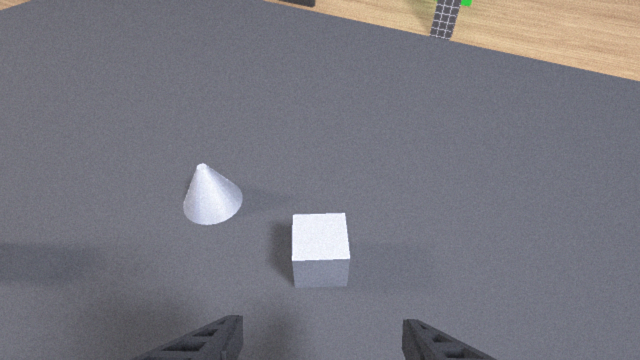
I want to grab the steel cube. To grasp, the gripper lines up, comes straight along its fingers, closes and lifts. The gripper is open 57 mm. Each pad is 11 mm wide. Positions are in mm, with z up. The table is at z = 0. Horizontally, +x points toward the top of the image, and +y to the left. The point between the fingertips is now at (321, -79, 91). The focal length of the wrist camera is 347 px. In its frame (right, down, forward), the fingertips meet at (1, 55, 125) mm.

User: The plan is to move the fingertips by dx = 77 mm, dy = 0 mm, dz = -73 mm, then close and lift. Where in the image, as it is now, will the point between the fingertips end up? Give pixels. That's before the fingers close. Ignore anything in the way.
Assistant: (320, 254)

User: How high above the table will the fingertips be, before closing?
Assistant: 18 mm

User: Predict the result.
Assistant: It's held firmly, and lifts cleanly.
